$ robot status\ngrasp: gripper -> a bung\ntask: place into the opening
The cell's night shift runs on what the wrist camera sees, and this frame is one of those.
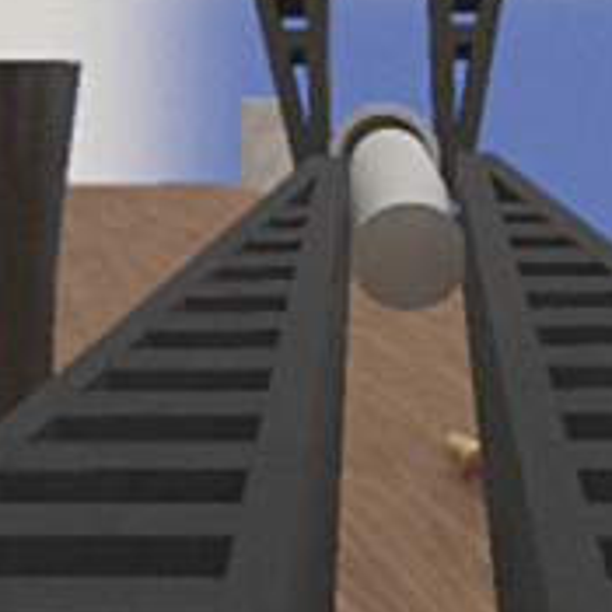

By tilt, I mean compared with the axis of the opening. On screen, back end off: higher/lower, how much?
Lower, 22°

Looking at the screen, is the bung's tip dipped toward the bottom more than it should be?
No

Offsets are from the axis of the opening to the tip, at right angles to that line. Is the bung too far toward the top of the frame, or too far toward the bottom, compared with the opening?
Too far toward the bottom

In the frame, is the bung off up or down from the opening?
down

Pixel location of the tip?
[389, 166]

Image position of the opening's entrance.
[383, 159]

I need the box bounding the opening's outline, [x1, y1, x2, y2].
[338, 114, 428, 204]

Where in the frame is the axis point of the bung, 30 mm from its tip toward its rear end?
[409, 256]

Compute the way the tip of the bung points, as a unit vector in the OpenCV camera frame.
[0.01, -0.26, 0.96]

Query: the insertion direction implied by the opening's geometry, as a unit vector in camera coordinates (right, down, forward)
[0.08, 0.11, 0.99]

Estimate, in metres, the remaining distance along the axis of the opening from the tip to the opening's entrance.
Can't tell exactly when looking along the axis: about 0.0130 to 0.0340 m. A look from the side would help.

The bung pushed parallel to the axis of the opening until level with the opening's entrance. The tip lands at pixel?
[388, 170]

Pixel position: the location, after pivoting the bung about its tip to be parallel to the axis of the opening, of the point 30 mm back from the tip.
[390, 156]
